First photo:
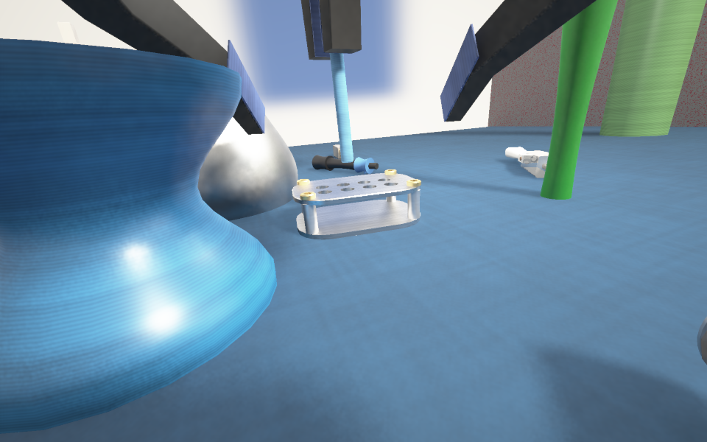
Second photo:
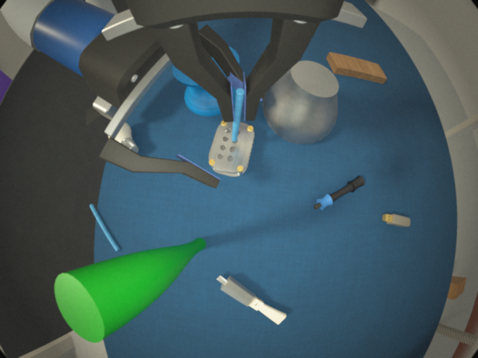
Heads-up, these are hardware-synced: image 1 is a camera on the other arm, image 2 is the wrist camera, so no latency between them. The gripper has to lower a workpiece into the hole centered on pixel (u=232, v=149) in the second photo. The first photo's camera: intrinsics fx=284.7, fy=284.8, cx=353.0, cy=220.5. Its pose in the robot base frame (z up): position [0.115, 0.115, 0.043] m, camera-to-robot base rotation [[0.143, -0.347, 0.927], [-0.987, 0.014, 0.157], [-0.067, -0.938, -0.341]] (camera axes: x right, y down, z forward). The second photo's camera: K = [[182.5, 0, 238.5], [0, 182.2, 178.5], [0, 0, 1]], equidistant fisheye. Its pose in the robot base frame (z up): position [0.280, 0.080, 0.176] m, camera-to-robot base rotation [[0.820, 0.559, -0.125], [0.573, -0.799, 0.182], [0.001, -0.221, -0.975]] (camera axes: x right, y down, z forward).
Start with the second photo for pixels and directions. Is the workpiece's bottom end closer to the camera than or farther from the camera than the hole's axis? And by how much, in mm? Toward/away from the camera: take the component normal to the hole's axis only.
farther, 6 mm
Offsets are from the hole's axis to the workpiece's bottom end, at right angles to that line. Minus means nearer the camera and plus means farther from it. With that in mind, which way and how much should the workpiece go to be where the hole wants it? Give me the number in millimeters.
-6 mm
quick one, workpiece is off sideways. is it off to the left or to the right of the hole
to the right
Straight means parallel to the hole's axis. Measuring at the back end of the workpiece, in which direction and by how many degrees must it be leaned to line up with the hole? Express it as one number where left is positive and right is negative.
+4°
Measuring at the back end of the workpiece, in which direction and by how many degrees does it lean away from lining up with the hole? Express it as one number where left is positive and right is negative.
-4°
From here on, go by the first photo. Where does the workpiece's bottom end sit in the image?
(347, 162)
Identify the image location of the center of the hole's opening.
(363, 182)
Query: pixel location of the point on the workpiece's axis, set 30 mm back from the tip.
(339, 86)
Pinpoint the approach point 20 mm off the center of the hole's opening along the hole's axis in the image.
(361, 135)
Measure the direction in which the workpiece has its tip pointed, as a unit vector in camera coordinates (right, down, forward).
[0.10, 0.96, 0.28]
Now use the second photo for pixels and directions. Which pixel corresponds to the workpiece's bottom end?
(234, 139)
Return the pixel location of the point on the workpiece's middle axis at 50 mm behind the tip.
(238, 107)
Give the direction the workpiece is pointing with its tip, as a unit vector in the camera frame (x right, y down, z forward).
[-0.07, 0.22, 0.97]
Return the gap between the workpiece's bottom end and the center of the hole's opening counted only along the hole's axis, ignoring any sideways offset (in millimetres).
9 mm
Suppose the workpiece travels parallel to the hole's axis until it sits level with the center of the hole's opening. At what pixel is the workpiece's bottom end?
(234, 143)
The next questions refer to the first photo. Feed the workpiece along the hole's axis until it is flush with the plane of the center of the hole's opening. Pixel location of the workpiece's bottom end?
(349, 183)
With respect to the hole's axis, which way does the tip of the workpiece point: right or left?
right
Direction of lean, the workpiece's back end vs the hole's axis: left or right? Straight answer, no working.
left
